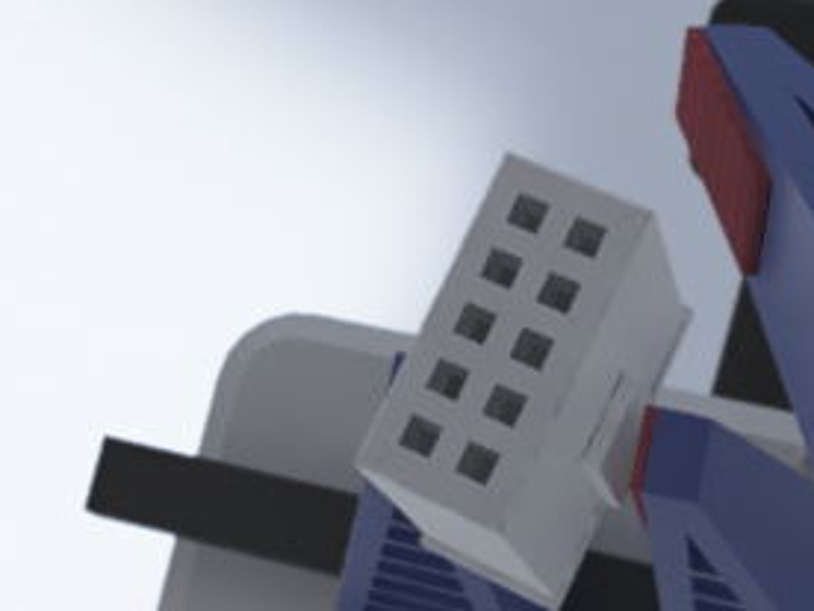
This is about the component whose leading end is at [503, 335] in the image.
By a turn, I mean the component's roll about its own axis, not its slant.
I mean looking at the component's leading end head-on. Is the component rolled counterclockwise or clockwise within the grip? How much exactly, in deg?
Clockwise, 13 degrees
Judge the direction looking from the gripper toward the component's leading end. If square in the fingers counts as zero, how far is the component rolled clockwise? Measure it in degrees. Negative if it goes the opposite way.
-13
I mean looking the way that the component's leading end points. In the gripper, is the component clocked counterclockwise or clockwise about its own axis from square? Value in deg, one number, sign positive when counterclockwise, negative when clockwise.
+13
